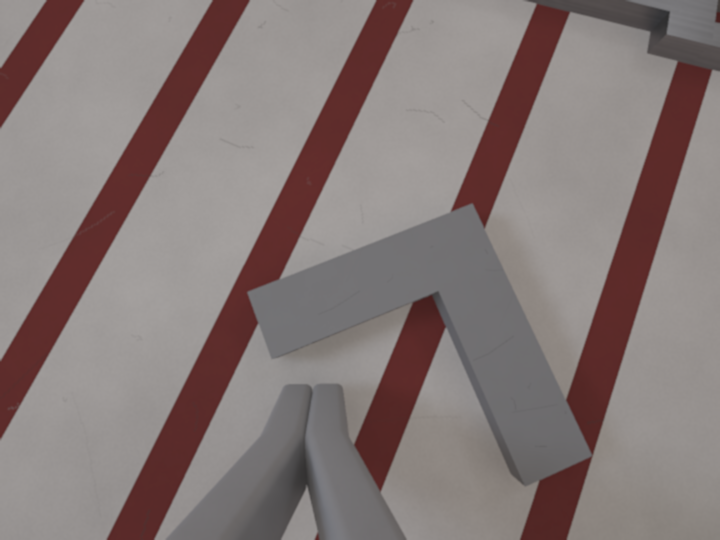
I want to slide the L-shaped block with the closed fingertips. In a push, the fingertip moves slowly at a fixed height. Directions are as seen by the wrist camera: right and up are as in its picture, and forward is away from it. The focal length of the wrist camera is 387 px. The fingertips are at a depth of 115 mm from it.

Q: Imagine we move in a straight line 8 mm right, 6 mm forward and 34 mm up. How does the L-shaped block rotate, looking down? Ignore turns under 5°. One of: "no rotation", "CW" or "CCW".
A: CW

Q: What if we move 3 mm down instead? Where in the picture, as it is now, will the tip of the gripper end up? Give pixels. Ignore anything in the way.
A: [313, 421]
